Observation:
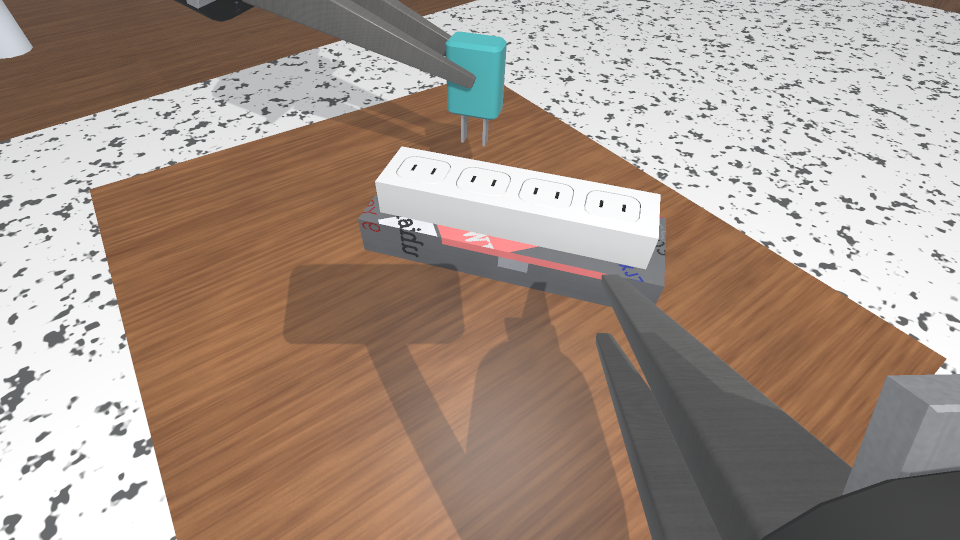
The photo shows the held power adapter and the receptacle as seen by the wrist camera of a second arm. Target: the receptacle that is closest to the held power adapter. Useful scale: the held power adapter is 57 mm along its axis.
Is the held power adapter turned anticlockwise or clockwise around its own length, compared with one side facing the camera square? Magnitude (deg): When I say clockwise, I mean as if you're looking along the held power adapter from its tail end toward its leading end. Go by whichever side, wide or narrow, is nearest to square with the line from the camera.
clockwise, 16 degrees

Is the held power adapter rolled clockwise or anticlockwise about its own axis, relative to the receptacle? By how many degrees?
0 degrees

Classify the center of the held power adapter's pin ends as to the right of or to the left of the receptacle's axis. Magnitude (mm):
left, 6.0 mm

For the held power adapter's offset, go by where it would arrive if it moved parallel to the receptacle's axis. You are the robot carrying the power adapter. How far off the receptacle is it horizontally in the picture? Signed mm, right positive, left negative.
-6.0 mm

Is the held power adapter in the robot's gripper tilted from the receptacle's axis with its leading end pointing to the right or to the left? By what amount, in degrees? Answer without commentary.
0 degrees

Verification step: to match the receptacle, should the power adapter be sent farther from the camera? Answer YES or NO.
NO
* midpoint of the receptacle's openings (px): [483, 181]
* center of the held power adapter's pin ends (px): [474, 142]
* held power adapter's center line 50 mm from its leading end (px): [476, 52]
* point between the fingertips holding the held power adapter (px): [479, 74]
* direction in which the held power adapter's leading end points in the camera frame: [-0.02, 0.68, 0.73]
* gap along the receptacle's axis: 20.8 mm
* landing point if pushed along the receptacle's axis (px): [473, 172]
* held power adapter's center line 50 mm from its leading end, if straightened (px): [476, 52]
